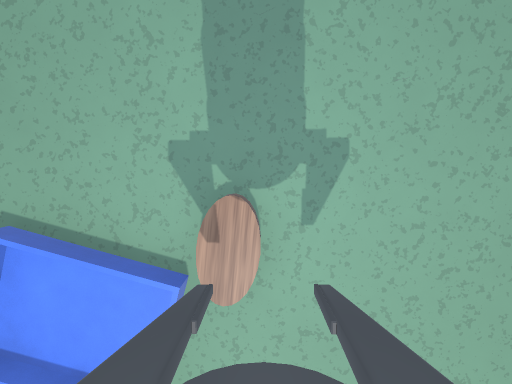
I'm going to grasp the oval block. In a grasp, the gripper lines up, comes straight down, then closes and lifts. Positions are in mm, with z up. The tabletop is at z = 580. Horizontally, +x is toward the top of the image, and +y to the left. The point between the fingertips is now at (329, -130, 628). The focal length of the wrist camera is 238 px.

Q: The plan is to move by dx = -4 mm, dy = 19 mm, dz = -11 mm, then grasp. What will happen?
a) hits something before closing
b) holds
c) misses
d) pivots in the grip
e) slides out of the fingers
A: c

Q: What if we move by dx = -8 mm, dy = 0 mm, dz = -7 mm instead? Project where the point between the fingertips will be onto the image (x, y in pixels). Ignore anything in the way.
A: (263, 295)

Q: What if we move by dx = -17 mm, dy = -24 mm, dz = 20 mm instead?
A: (312, 342)

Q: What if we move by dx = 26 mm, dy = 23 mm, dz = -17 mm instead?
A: (226, 235)

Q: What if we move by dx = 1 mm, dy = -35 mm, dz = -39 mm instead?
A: (310, 262)

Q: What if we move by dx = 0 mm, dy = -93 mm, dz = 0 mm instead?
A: (429, 290)
